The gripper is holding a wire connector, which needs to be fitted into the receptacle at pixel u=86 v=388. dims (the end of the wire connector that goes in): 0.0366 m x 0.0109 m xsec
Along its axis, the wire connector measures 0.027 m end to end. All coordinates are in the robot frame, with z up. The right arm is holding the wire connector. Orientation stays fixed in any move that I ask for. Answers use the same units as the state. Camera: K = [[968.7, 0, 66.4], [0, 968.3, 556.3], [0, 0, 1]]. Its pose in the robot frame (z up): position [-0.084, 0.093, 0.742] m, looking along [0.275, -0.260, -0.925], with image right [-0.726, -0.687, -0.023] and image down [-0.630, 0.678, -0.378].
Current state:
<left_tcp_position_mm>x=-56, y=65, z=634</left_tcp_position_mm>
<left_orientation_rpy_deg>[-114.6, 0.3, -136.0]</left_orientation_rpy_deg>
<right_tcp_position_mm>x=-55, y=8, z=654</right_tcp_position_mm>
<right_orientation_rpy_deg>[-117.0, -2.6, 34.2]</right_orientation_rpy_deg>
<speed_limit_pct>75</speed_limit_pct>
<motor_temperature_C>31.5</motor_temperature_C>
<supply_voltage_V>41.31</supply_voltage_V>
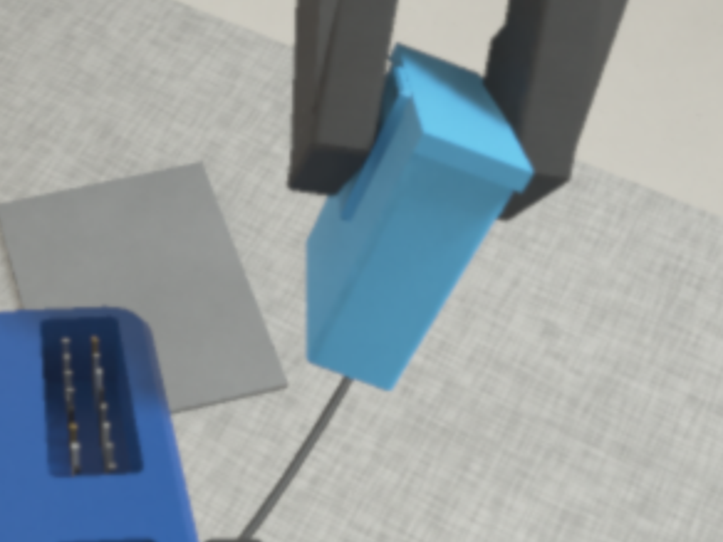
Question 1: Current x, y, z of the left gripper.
x=-56, y=65, z=634

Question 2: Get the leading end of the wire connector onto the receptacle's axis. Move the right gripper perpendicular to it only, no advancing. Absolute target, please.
x=-35, y=35, z=657

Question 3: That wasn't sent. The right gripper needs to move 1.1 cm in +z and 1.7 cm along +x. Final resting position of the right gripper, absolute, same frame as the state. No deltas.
x=-38, y=8, z=665
